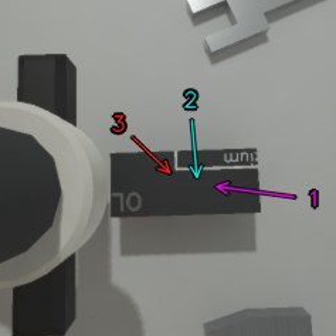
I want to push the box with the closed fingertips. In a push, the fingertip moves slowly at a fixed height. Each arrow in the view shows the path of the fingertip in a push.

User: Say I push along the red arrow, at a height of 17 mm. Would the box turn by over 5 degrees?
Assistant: Yes
